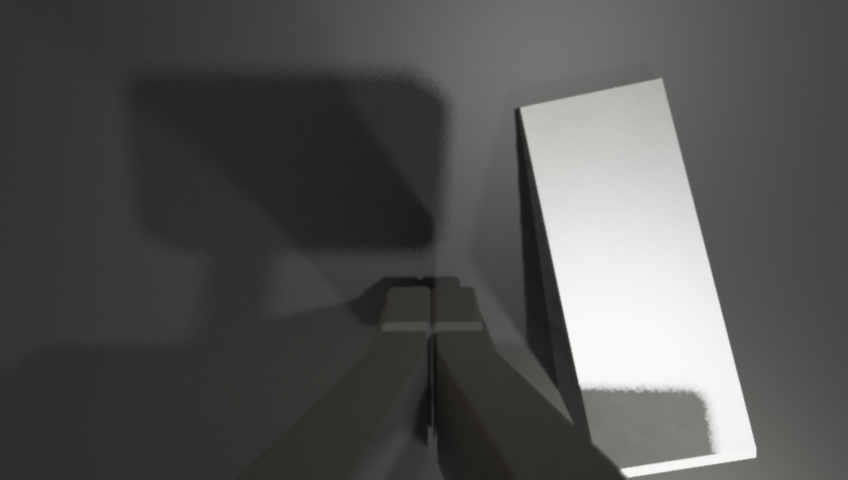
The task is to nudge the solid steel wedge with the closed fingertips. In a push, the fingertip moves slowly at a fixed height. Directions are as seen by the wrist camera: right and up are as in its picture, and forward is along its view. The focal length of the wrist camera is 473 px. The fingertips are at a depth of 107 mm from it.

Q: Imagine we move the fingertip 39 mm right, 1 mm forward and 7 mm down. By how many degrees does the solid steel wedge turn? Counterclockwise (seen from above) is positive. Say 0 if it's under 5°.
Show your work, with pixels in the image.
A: The push goes from (431, 340) to (603, 367).
In the image, it goes mostly right.
The center of mass is at (624, 305).
The push's line passes below the center of mass.
Pushing right, below the center of mass, turns it counterclockwise.
Answer: 17
